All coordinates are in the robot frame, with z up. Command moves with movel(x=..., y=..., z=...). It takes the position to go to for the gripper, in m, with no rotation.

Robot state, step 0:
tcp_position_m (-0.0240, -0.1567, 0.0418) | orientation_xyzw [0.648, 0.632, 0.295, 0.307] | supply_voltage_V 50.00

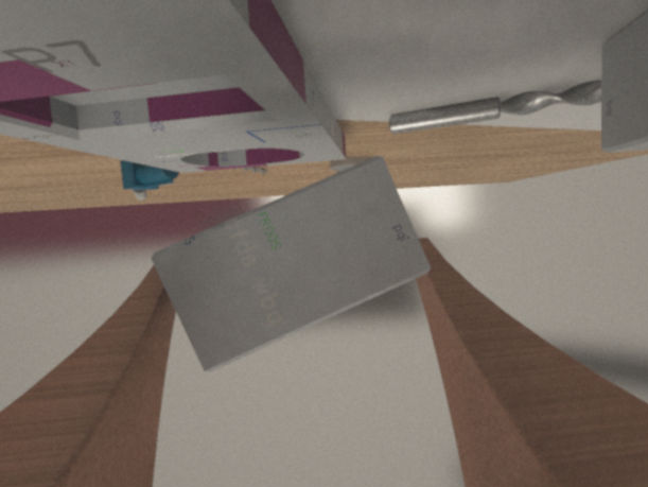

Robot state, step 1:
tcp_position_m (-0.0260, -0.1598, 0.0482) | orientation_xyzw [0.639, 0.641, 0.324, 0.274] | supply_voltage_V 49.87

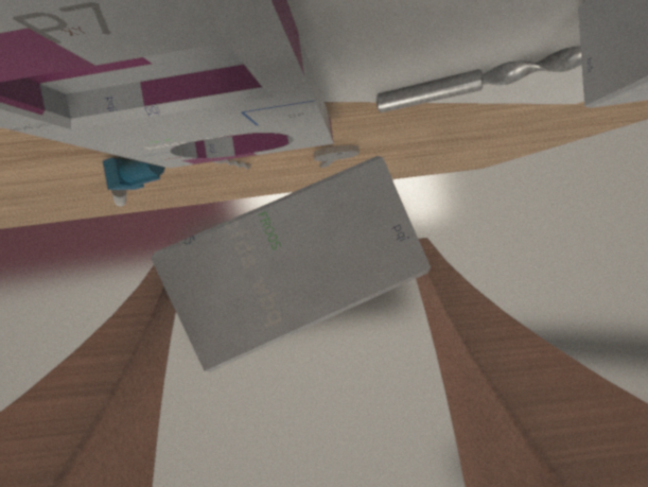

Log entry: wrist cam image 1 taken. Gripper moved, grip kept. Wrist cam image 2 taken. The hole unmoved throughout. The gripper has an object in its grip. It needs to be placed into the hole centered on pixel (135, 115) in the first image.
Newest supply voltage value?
49.87 V

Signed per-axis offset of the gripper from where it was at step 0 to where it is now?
(-0.0020, -0.0031, 0.0064)
